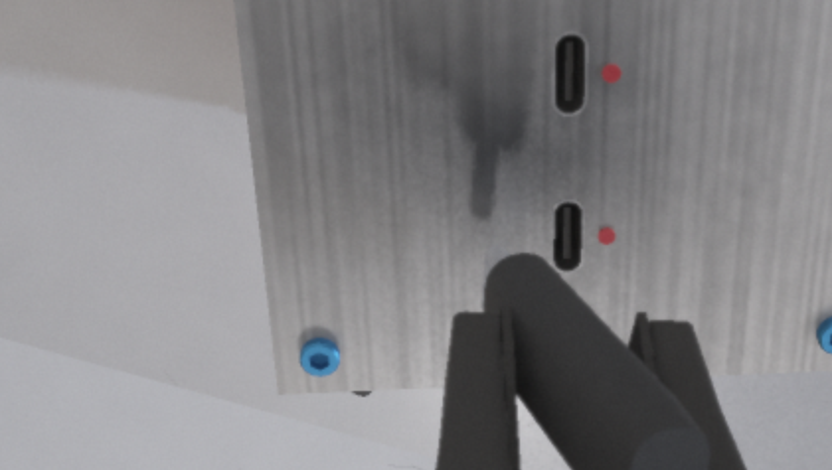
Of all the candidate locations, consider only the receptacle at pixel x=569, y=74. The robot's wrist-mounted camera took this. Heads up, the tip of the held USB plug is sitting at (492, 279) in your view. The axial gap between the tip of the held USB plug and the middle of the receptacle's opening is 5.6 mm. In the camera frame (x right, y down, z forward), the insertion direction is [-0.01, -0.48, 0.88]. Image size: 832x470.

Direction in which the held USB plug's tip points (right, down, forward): [-0.28, -0.37, 0.88]
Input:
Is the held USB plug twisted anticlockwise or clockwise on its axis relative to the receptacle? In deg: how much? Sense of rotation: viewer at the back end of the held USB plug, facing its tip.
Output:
6° clockwise
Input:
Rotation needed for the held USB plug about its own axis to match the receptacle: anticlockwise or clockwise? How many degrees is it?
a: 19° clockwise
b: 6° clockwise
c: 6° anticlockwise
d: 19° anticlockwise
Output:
c
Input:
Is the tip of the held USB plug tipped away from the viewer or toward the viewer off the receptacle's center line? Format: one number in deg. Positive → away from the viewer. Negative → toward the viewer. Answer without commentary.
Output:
2
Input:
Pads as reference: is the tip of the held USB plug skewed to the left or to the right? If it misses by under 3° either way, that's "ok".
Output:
Left
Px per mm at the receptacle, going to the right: 9.5
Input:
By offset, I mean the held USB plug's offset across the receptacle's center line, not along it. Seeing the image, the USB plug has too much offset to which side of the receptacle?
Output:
The left
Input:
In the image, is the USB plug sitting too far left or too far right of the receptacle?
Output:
Left
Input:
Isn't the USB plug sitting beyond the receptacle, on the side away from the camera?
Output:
Yes
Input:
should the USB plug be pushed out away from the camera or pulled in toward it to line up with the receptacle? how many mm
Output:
pulled in toward the camera, 19.5 mm
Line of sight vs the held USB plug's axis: 32°
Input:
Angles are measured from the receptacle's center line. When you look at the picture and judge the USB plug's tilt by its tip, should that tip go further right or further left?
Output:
The tip should go further right.
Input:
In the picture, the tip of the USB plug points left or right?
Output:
left
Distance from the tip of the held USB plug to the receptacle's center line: 23.2 mm
